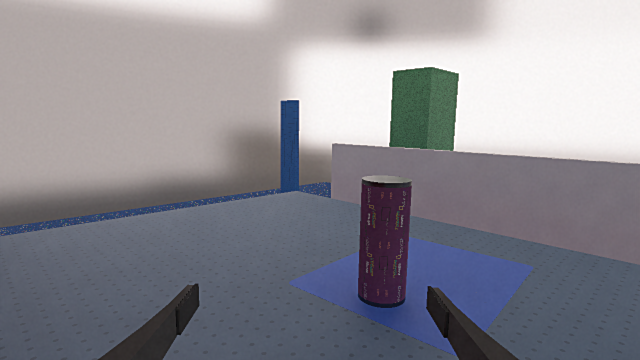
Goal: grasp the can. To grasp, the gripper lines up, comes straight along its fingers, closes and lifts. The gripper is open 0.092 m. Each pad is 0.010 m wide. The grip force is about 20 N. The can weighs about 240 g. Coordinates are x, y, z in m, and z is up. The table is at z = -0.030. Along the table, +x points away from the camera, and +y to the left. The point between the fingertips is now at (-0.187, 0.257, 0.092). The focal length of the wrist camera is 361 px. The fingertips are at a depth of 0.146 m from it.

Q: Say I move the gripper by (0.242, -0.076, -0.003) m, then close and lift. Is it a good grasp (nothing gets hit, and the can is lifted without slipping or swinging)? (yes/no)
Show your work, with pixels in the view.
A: Open fingertips: (345, 192) and (431, 193)
Their height above the table: 0.120 m
Way in: clear.
The fingers overlap it by 0.023 m from their tips.
Width at the pads: 0.051 m
Once gripped, the pads press on it about 10° from head-on.
Weight: about 240 g
Center of mass: (383, 239)
The pads can hold that.
Answer: yes
